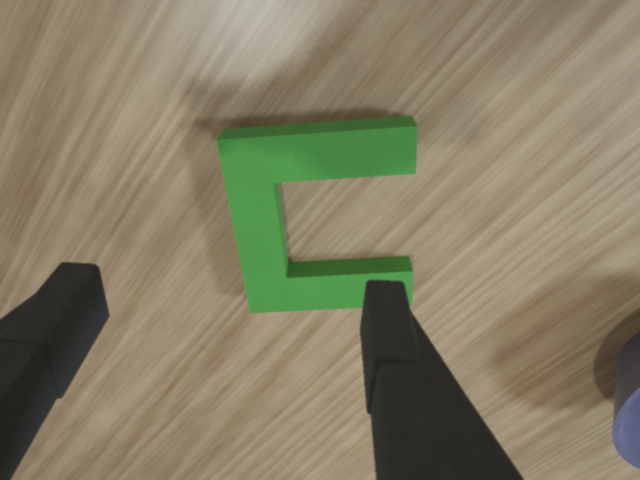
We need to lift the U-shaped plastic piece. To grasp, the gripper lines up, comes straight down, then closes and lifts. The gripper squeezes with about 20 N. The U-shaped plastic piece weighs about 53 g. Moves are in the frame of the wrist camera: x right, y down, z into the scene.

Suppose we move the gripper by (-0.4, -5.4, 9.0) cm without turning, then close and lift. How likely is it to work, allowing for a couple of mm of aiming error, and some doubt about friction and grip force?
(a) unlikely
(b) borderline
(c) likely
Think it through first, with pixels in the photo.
Open fingertips: (188, 143) and (336, 152)
Their height above the table: 0.3 cm
Way in: a finger hits the U-shaped plastic piece at (359, 145).
Answer: a

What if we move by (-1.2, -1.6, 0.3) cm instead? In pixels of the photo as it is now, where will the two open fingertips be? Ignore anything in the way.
(63, 226) and (314, 241)

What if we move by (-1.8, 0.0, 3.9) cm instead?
(102, 278) and (297, 289)

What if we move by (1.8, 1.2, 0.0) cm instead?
(179, 337) and (435, 351)

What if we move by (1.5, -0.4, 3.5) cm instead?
(201, 266) and (400, 277)
